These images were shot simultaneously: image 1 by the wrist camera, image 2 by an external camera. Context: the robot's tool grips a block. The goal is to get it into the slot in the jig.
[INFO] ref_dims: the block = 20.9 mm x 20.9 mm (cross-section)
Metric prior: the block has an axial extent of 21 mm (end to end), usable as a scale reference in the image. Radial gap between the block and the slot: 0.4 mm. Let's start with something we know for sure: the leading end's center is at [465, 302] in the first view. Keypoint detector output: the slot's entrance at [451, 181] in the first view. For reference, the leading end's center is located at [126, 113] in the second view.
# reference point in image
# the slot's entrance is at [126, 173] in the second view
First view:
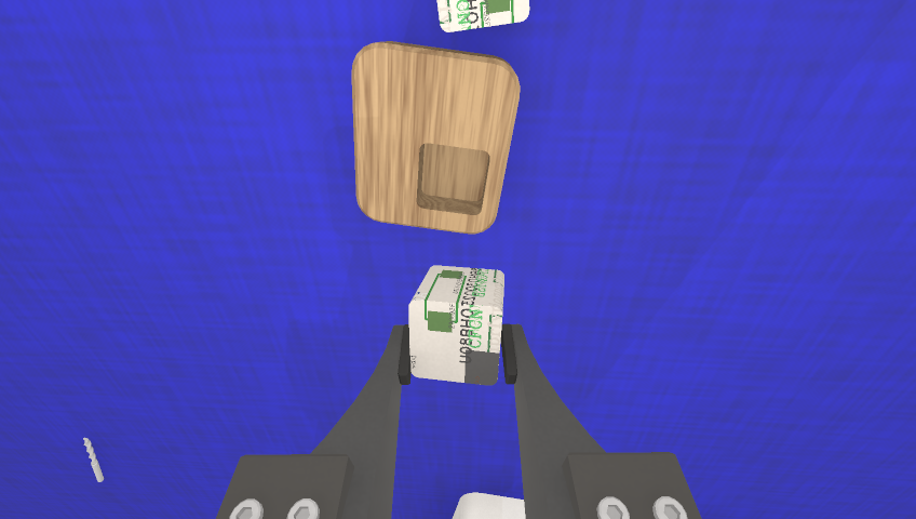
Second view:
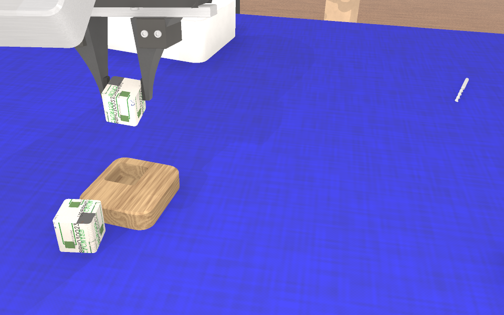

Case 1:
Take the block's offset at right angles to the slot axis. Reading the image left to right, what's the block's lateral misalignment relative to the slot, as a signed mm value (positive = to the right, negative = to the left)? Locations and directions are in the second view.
+4.5 mm
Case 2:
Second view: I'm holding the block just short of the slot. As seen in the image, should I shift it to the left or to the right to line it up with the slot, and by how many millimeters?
To the left, 4.5 mm
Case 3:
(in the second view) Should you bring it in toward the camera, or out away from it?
In toward the camera
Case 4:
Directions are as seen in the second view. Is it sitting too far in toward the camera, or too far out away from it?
Too far out away from it
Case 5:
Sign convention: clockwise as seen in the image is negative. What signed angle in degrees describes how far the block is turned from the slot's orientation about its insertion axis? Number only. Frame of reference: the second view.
7
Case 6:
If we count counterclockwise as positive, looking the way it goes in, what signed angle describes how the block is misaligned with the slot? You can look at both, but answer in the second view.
7°
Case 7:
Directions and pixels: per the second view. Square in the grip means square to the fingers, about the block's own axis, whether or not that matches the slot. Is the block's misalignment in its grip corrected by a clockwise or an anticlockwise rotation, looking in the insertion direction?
Anticlockwise
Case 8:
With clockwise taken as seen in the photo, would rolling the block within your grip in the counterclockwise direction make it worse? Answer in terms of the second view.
No
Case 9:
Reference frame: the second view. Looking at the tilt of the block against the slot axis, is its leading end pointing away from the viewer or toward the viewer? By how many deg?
away, 13°
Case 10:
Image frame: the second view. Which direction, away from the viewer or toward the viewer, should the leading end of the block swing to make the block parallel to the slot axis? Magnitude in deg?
toward, 13°
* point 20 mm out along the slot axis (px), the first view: [446, 207]
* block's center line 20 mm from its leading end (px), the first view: [454, 341]
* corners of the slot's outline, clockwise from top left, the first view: [420, 141], [491, 151], [480, 216], [416, 207]
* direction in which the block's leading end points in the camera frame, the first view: [0.14, -0.35, 0.93]
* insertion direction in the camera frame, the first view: [0.06, -0.54, 0.84]
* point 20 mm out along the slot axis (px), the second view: [123, 147]
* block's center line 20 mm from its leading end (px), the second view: [123, 89]
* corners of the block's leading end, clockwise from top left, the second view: [116, 101], [146, 106], [136, 126], [104, 121]
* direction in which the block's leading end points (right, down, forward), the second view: [-0.07, 0.70, 0.71]
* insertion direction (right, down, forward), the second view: [-0.03, 0.84, 0.54]
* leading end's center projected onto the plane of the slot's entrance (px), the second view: [131, 153]
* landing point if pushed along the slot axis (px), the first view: [469, 246]
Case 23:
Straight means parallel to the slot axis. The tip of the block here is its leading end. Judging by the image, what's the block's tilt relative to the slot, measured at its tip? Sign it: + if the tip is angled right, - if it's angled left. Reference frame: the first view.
6°
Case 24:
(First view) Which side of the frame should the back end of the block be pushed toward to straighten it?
Right
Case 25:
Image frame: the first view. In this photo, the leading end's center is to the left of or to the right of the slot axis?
right
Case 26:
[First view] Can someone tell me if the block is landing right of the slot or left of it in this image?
It's landing right of it.
